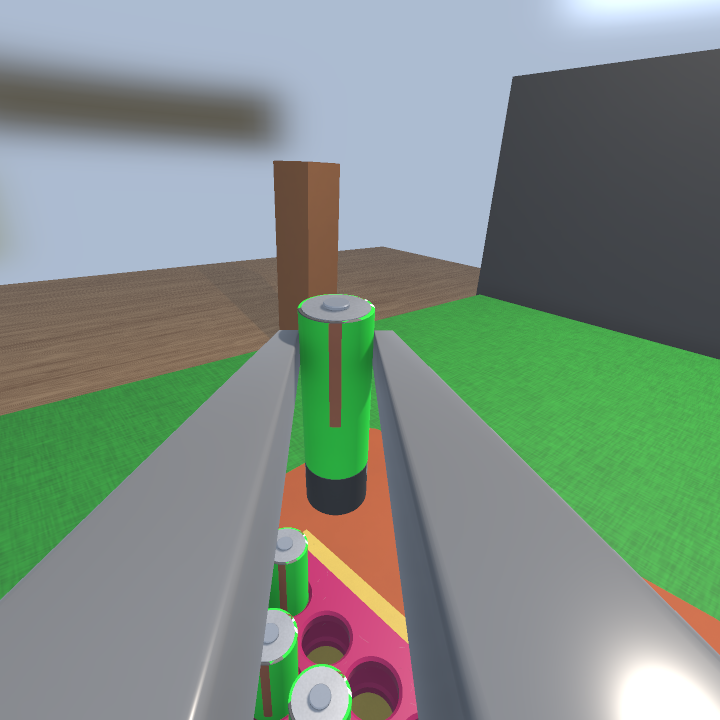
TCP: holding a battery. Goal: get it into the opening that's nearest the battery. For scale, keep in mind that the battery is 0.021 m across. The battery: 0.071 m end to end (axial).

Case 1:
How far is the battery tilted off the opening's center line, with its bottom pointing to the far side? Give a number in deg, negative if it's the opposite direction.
4.5
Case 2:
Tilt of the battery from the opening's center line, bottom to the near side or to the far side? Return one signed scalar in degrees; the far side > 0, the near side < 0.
4.5
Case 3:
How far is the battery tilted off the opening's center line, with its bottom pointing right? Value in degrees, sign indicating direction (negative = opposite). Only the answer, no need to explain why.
1.3
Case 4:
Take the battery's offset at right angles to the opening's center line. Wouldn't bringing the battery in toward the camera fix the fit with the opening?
No
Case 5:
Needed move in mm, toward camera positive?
-5 mm
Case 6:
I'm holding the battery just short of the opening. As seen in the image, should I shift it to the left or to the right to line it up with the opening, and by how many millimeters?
To the left, 3 mm
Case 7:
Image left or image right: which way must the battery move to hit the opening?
Image left
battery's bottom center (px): [336, 491]
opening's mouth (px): [325, 636]
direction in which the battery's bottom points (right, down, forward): [-0.03, 0.87, 0.48]
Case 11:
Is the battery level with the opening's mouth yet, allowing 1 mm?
no
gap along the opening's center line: 8.9 cm
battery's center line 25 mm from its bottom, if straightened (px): [338, 432]
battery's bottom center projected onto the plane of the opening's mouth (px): [331, 648]
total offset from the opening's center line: 0.6 cm
